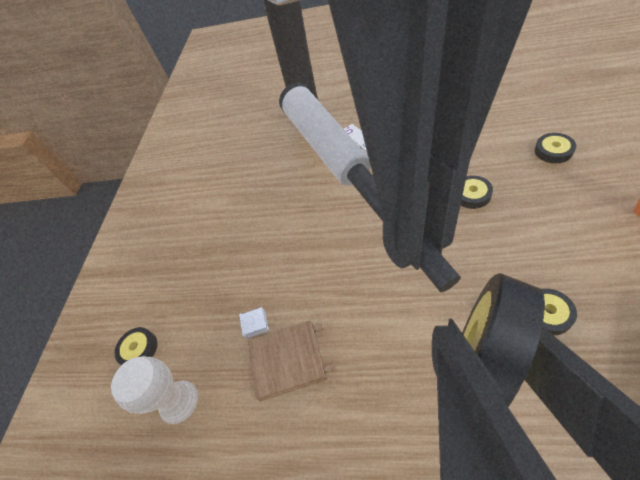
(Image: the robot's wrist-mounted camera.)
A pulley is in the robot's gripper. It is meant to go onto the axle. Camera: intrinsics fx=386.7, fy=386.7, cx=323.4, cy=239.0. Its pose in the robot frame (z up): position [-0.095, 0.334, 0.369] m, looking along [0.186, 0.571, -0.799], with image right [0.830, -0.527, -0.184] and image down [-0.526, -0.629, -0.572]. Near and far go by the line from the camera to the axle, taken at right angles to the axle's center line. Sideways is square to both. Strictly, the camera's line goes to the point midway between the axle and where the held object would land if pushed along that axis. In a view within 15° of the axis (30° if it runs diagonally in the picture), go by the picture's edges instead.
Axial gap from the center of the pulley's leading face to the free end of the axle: 18 mm
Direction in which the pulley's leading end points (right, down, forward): [-0.89, -0.37, 0.26]
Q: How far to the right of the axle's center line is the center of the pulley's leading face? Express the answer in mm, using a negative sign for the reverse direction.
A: -5
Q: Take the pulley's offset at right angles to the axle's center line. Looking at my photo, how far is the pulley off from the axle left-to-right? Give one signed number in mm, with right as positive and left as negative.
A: -5 mm
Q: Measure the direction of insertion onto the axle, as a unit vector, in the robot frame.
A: [0.07, 0.99, 0.09]
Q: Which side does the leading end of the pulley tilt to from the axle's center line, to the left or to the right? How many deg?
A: Left, 29°
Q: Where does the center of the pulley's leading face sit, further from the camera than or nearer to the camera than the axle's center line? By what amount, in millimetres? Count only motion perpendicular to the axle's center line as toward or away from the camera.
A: Nearer, 5 mm
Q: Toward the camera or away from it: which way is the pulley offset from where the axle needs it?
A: Toward
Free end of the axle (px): x=450, y=284
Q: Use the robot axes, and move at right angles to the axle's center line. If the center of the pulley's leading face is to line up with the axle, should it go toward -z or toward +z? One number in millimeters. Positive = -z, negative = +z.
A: +3
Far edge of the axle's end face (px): x=452, y=287
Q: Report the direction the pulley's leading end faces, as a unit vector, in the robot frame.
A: [-0.50, 0.85, 0.16]
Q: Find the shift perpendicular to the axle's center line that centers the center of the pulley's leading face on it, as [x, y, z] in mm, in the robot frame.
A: [6.6, -0.2, -2.8]
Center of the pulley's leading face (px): x=471, y=335
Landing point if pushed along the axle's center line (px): x=435, y=290
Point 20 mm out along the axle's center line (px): x=491, y=333
